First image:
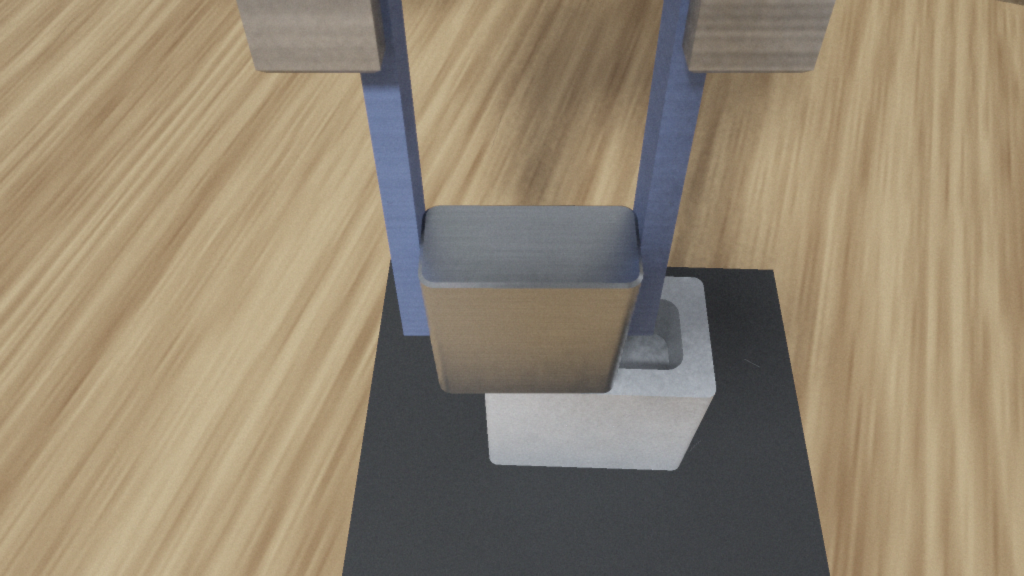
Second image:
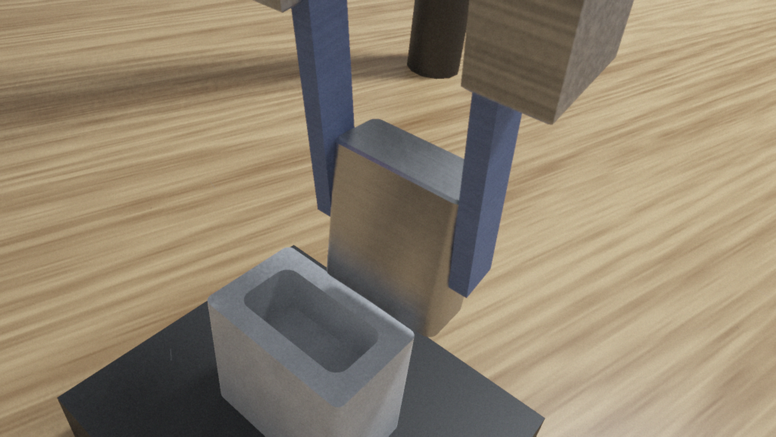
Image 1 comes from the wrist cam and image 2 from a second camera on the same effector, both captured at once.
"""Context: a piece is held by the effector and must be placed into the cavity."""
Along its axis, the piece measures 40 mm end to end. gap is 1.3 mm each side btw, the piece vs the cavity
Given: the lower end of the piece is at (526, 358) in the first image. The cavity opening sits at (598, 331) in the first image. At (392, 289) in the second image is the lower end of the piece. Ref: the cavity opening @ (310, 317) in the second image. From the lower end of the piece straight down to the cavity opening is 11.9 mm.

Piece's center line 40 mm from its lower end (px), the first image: (530, 244)
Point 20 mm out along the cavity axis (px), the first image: (607, 281)
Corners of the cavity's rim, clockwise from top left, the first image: (516, 294), (677, 299), (684, 370), (513, 365)
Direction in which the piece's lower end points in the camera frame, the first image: [0.00, 0.53, 0.85]
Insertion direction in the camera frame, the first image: [0.00, 0.56, 0.83]
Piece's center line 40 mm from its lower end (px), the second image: (414, 157)
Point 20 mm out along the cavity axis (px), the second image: (310, 262)
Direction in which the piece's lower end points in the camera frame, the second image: [-0.12, 0.79, 0.61]
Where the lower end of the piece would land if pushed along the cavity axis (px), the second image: (388, 319)
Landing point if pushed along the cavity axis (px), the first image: (525, 385)

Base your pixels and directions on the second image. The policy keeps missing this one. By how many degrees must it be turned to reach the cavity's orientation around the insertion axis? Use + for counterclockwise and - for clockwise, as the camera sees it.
-2°

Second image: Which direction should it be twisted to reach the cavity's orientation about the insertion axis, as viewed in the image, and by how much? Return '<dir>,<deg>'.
clockwise,2

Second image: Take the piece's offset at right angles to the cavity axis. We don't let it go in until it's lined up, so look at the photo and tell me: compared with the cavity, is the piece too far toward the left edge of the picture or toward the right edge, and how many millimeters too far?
Toward the right edge, 20.9 mm

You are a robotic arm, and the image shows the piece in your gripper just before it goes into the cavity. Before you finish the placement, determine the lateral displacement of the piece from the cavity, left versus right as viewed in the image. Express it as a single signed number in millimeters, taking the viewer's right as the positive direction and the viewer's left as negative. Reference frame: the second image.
+20.9 mm

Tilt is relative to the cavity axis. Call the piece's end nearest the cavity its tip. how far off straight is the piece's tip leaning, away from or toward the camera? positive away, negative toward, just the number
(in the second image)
-2°

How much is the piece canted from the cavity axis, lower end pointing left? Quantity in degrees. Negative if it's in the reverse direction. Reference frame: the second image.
1

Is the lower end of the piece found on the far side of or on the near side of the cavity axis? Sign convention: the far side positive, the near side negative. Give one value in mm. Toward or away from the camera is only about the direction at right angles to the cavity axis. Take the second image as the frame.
0.9

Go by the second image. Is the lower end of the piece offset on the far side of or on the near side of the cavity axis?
Far side
